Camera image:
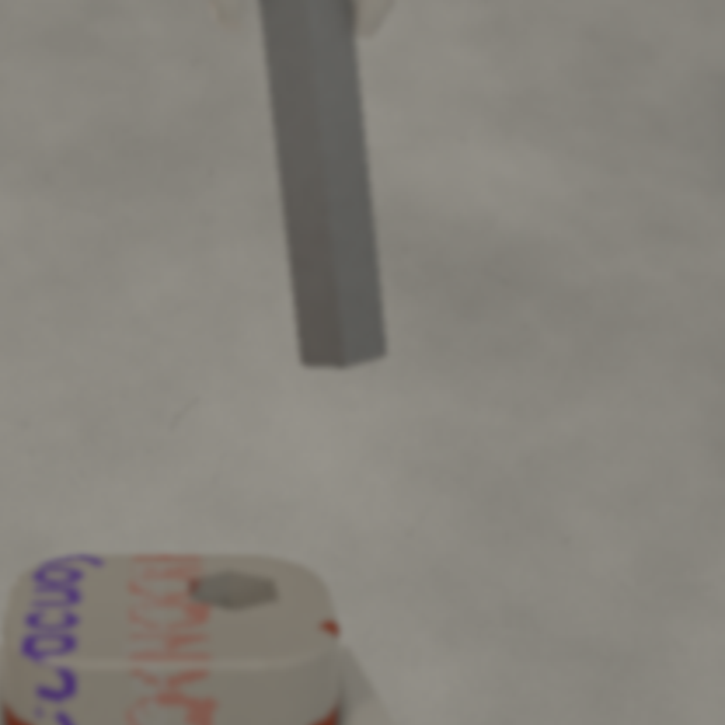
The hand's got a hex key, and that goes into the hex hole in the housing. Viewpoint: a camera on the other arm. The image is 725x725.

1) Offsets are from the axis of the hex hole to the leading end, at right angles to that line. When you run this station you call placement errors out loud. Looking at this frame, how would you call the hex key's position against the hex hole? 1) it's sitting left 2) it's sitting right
2
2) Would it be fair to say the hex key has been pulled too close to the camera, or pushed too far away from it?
pulled
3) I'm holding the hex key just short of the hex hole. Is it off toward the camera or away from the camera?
It's off toward the camera.
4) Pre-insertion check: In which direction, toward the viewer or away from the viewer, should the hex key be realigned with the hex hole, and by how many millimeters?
Away from the viewer, 5.4 mm
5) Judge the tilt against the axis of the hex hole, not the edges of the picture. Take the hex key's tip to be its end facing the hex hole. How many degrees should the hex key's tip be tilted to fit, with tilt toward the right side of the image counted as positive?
-8°
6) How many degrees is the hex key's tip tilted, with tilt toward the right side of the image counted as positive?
8°
